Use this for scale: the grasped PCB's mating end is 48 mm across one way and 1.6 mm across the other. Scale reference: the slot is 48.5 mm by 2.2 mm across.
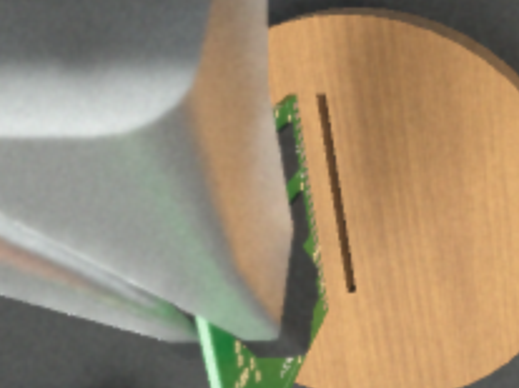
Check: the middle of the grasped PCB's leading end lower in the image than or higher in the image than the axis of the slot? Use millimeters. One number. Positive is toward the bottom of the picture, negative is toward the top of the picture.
-4

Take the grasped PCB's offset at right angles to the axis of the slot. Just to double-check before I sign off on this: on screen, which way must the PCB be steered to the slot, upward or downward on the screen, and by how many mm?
Downward, 4 mm

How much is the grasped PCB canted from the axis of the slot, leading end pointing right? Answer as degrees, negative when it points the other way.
-3

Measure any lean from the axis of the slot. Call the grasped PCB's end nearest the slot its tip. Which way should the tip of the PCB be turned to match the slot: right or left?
Right
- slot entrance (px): (337, 197)
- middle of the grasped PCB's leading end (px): (309, 207)
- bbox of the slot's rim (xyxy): [315, 93, 356, 292]
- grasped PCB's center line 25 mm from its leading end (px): (280, 250)
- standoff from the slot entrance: 19 mm
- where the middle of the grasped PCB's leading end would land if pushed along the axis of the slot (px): (332, 180)
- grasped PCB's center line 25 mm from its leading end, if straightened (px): (272, 250)
